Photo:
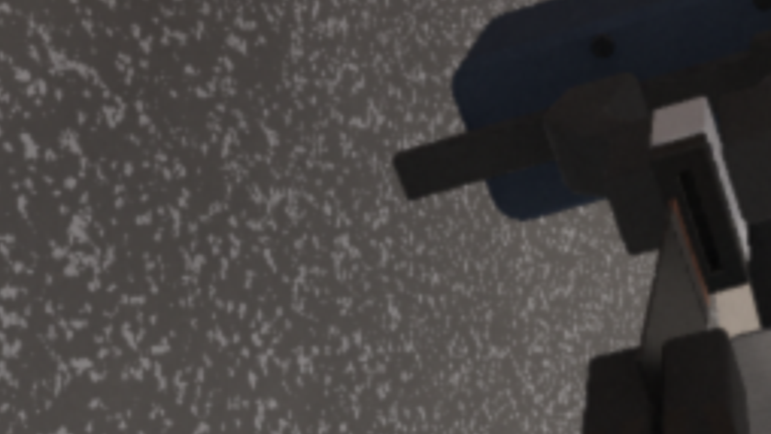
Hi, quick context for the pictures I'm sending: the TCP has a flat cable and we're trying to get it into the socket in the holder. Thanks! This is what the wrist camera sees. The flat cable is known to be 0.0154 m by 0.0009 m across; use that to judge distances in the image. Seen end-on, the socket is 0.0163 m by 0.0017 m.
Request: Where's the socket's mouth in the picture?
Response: (700, 223)
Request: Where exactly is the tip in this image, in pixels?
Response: (689, 250)
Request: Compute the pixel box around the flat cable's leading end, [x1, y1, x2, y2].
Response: [668, 198, 709, 301]
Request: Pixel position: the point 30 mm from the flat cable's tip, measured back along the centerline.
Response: (678, 329)
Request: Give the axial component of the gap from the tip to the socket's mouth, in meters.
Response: 0.0084 m
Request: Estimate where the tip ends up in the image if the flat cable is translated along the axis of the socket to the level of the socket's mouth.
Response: (689, 225)
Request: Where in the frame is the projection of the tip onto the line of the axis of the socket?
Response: (700, 247)
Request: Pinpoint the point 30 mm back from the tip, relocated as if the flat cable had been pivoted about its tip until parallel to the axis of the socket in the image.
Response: (687, 358)
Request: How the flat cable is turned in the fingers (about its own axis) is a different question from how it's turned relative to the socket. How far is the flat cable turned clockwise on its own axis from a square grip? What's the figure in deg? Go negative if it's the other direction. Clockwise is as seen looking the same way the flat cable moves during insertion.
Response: -4
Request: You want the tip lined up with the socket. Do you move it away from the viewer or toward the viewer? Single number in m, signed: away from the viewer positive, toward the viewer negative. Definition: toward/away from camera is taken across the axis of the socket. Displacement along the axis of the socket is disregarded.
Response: -0.0005
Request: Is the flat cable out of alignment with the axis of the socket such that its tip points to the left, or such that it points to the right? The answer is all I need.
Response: right
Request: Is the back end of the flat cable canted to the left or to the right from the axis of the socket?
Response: left
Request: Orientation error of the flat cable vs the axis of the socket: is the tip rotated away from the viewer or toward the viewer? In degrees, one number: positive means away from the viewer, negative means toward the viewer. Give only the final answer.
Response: 7
